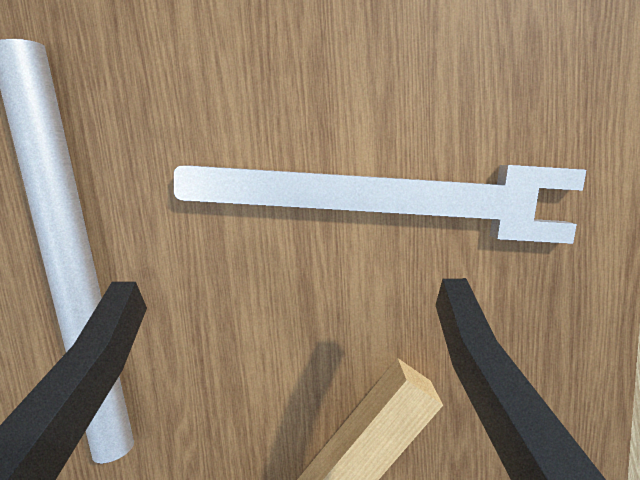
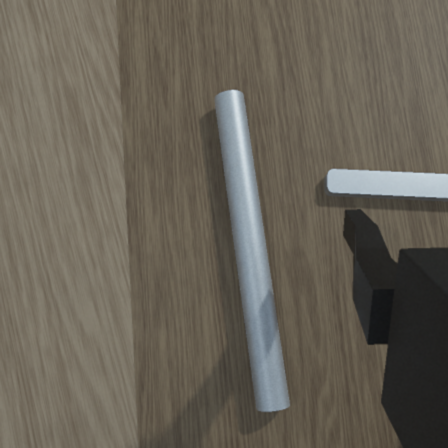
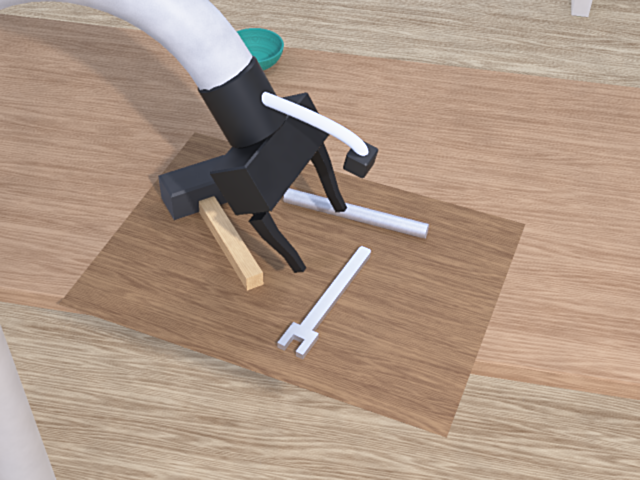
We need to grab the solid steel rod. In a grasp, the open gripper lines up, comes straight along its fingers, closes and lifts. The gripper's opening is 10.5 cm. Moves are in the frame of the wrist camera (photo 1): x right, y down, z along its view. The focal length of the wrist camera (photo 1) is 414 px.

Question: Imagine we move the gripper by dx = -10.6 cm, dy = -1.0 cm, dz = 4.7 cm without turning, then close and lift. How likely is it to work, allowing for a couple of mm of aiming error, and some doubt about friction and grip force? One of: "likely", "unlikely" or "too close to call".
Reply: likely

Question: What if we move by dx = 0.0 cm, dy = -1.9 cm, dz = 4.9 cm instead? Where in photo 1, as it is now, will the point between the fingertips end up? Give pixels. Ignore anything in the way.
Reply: (297, 239)
